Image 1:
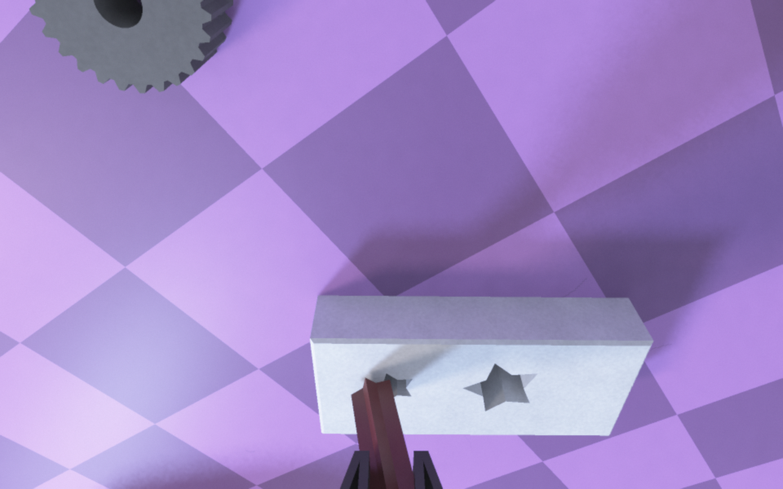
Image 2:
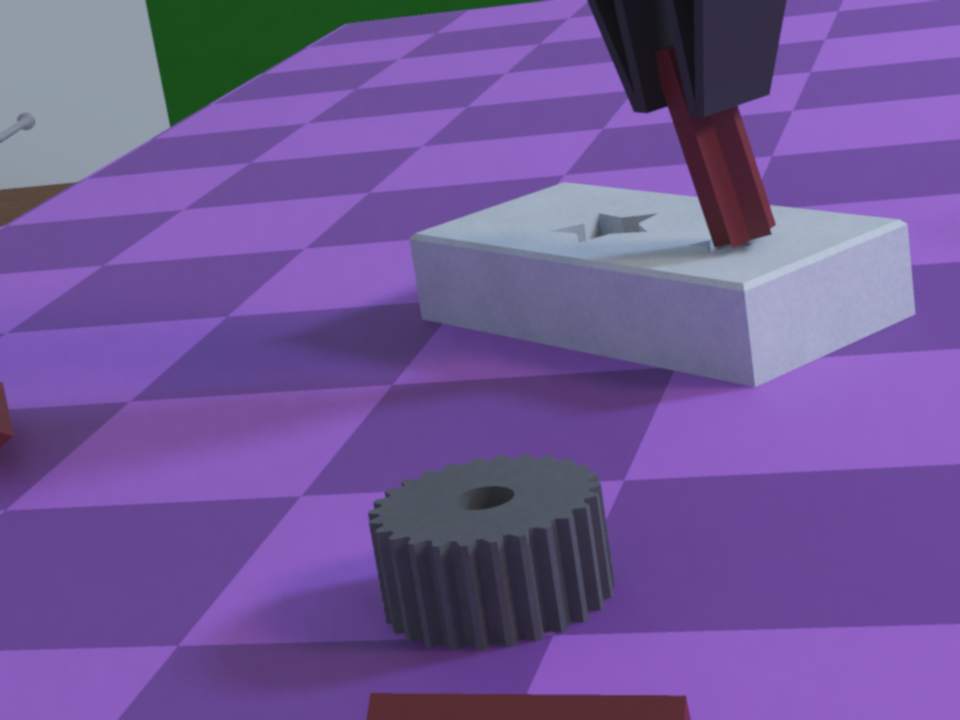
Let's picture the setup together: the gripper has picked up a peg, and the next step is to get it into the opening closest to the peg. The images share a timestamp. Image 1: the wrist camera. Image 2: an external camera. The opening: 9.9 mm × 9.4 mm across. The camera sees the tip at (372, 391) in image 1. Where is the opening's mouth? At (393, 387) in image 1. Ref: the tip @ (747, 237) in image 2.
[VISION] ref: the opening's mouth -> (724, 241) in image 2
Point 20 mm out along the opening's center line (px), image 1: (393, 474)
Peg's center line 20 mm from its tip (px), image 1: (389, 472)
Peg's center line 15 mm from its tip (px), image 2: (713, 134)
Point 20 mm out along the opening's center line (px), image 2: (708, 101)
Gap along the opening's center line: 1.1 mm
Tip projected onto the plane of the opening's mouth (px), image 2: (748, 245)
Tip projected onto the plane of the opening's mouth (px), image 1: (372, 387)

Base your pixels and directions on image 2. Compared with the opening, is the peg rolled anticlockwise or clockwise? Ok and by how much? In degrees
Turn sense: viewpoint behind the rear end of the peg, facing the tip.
Anticlockwise, 1 degree

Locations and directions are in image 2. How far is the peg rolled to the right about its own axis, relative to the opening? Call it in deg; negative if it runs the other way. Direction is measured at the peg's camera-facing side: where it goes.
1

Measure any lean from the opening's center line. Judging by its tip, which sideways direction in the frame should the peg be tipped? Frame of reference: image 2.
Left

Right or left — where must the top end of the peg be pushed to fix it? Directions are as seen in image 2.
It must be pushed to the right.

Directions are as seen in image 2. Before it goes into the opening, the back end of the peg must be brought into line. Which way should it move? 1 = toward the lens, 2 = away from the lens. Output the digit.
1

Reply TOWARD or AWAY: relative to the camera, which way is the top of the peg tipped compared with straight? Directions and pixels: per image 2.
AWAY

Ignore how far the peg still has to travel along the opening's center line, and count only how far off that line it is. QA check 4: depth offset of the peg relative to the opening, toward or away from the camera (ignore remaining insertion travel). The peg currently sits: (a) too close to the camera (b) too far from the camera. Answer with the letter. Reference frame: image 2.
a

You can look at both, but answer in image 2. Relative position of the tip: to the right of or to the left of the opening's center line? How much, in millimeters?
Right, 3.2 mm

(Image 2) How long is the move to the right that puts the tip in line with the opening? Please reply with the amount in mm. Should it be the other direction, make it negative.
-3.2

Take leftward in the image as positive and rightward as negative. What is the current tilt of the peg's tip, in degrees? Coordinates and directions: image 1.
11°

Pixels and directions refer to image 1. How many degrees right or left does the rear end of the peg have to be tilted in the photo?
11° left.
